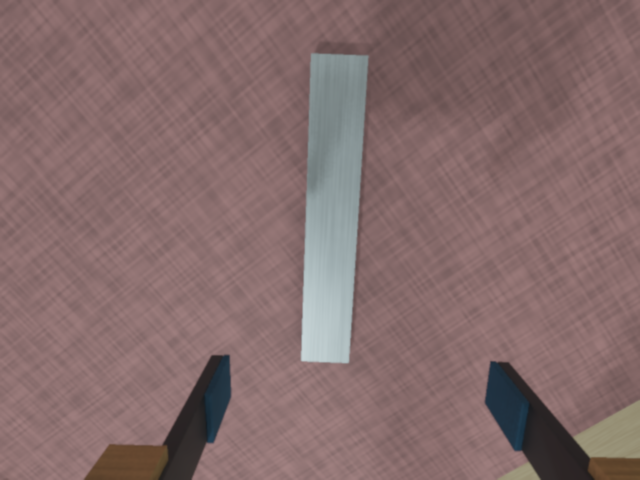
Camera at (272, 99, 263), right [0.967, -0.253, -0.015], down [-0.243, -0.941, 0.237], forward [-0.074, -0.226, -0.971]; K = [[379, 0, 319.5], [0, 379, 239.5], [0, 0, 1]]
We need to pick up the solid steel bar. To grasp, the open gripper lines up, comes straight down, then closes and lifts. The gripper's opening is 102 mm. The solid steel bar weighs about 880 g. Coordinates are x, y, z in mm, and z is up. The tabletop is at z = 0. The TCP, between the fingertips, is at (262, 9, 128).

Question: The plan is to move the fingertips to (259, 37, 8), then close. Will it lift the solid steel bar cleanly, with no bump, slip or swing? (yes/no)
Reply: yes
